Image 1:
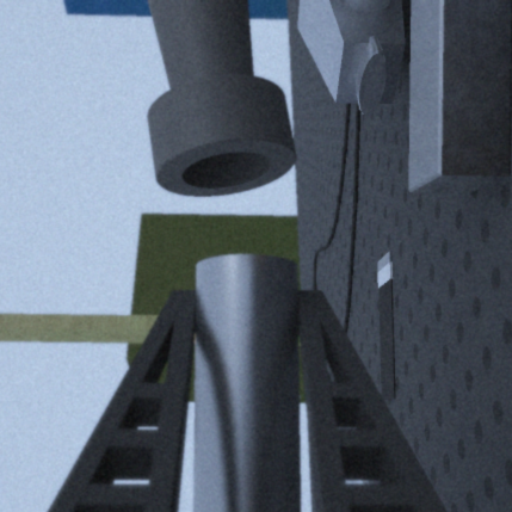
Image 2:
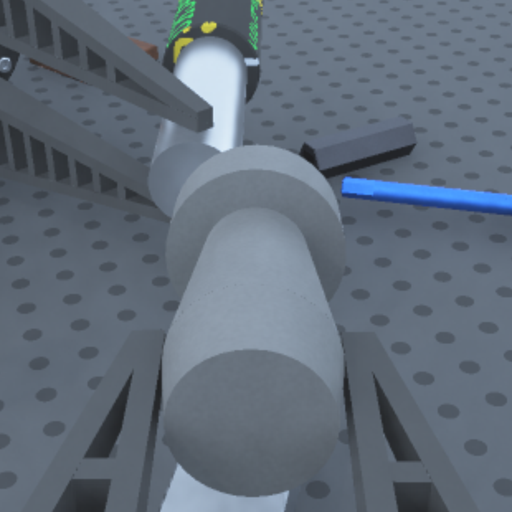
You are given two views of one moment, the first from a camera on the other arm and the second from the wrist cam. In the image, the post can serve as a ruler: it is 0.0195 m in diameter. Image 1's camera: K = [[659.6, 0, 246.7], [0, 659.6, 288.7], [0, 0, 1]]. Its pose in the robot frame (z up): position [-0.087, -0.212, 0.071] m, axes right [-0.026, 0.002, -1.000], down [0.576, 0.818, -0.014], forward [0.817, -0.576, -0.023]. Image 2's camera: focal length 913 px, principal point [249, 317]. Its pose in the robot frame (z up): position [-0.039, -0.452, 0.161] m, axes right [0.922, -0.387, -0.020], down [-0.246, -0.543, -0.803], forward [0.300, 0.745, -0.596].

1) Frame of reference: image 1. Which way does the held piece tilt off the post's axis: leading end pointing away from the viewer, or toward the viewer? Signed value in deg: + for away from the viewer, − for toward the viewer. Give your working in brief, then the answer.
Leading end at [226, 171]
30 mm back along its center line: [206, 48]
If it were straight, that would be at [227, 46]
The difference has a component of 0.6 px away from the viewer
At about 2.42 px/mm, that's 0.6 / 2.42 = 0.2 mm
Its back end leans asin(0.2 / 30) = 0° that way
Answer: 0
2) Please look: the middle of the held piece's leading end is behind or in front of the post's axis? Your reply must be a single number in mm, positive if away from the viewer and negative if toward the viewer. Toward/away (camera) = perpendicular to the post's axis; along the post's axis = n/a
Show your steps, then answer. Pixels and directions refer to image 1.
Image 1: leading end at [226, 171], post at [247, 266]
Image 2: leading end at [256, 226], post at [193, 184]
Let g be the gap along the axis, d the offset away from image 1's camera, and s the offset to the right in image 1
s ≈ -4.3 mm
In image 1 it looks 20.9 mm out along the axis: 0.97 g - 0.23 d = 20.9
In image 2 it looks 12.7 mm across the axis (right is positive): 0.98 d + 0.18 s = 12.7
Solving: g = 24.8 mm, d = 13.7 mm
Answer: 13.7
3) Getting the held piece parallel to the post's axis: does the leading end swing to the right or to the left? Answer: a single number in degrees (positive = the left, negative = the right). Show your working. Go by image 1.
Leading end at [226, 171]
30 mm back along its center line: [206, 48]
If it were straight, that would be at [227, 46]
The difference has a component of 20.9 px to the left
At about 4.38 px/mm, that's 20.9 / 4.38 = 4.8 mm
Its back end leans asin(4.8 / 30) = 9° that way, so its leading end points to the right
Answer: 9
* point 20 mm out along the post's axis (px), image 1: [247, 168]
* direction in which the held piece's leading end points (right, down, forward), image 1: [0.16, 0.97, -0.20]
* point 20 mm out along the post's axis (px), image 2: [186, 233]
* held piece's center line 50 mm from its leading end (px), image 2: [253, 358]
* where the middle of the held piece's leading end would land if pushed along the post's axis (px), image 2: [258, 166]
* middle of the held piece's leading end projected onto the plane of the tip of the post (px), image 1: [226, 281]
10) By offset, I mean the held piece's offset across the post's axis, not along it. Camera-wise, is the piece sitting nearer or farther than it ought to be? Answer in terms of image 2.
nearer
